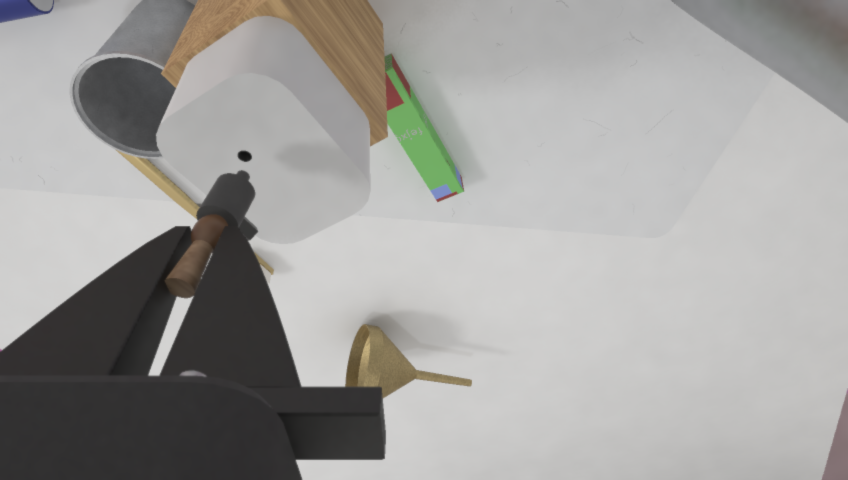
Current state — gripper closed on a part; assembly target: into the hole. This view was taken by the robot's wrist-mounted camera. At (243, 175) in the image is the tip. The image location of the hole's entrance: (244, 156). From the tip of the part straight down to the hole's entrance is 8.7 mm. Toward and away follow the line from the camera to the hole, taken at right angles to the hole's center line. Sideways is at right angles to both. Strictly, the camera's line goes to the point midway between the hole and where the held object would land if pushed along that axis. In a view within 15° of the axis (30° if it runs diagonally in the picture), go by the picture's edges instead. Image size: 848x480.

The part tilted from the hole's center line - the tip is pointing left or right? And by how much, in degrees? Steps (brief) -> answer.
Tip at (243, 175)
30 mm back along its center line: (201, 249)
If it were straight, that would be at (225, 251)
The difference has a component of 23.7 px left
At about 4.28 px/mm, that's 23.7 / 4.28 = 5.5 mm
Its tail end leans asin(5.5 / 30) = 11° that way, so its tip points right
Answer: Right, 11 deg
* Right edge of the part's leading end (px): (250, 177)
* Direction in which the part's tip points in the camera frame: [0.12, -0.69, 0.71]
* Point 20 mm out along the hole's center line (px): (233, 200)
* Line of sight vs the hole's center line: 39 deg
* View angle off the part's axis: 45 deg
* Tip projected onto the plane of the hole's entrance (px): (248, 156)
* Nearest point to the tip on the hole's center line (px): (240, 174)
